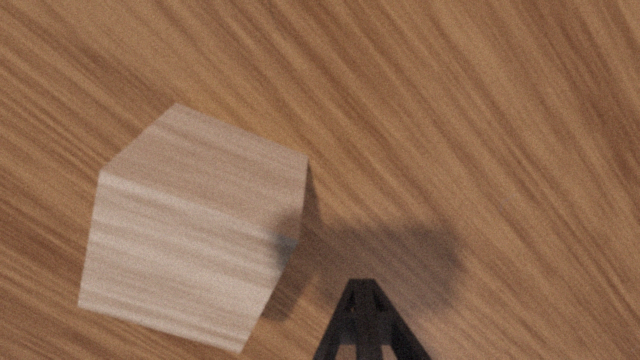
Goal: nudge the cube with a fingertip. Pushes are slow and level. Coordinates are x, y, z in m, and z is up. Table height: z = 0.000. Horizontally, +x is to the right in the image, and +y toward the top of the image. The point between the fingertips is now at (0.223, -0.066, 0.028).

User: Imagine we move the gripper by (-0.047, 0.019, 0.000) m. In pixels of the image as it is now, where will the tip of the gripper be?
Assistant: (202, 236)

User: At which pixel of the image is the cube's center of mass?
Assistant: (206, 222)

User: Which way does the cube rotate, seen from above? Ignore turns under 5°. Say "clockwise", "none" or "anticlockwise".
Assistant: none
